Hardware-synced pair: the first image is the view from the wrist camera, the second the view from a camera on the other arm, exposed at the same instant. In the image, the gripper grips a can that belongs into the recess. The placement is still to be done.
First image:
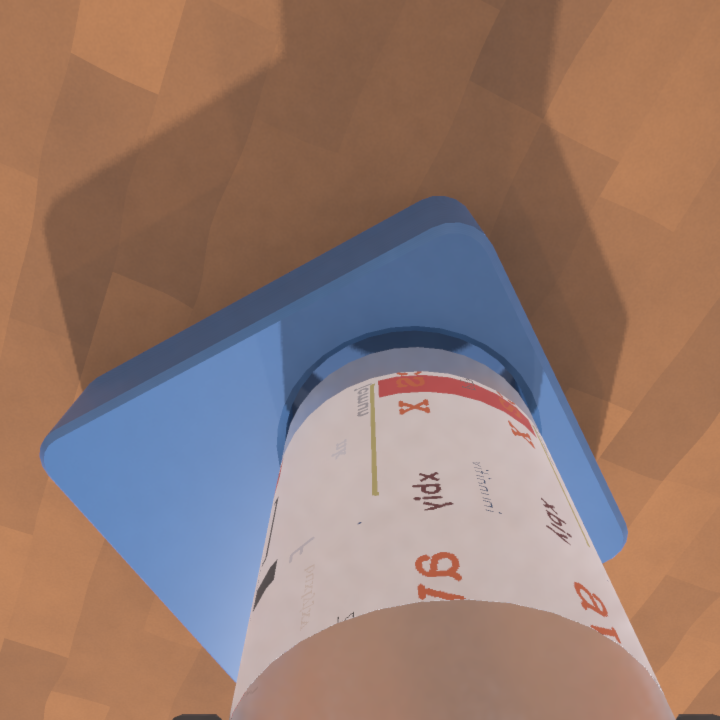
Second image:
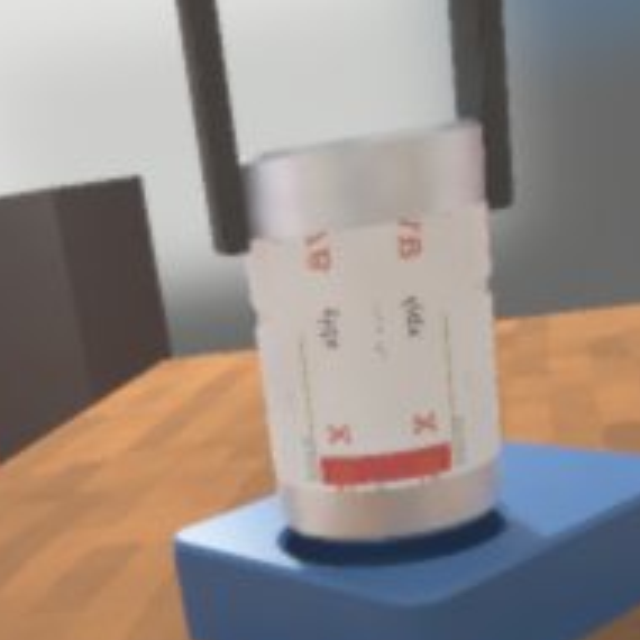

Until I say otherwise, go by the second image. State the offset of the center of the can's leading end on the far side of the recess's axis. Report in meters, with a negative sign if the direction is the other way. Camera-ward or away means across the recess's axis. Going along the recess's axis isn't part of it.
-0.0005
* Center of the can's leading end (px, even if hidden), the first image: (410, 459)
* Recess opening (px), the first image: (409, 448)
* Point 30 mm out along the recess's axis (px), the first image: (418, 523)
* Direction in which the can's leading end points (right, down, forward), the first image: [0.00, -0.42, 0.91]
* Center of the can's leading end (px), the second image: (391, 507)
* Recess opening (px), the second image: (392, 525)
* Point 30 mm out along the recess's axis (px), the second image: (382, 424)
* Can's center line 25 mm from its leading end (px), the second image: (382, 422)
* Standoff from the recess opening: 0.0057 m
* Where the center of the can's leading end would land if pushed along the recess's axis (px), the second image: (393, 526)
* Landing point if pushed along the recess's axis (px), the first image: (409, 447)
